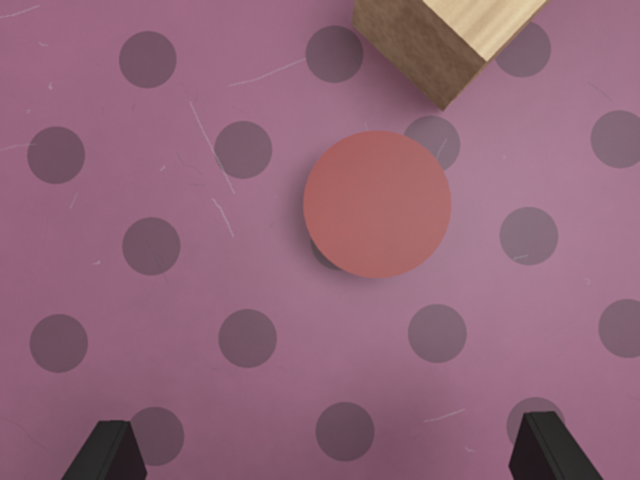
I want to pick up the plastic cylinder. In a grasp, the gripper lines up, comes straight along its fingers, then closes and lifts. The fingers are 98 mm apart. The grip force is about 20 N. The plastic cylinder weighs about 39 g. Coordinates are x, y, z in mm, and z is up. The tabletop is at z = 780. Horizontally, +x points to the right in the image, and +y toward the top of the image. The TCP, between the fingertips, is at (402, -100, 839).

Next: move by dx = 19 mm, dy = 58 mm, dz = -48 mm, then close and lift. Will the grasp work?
Yes.

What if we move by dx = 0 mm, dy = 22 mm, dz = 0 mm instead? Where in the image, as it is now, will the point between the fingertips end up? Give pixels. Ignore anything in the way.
(326, 360)

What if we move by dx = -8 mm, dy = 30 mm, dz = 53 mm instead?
(273, 392)

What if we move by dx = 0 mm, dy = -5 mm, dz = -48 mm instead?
(325, 399)

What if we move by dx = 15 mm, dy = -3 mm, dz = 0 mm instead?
(383, 457)

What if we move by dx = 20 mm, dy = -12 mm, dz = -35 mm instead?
(383, 433)

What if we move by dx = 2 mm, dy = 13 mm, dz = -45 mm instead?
(330, 351)

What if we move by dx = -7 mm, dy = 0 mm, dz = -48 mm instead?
(306, 385)
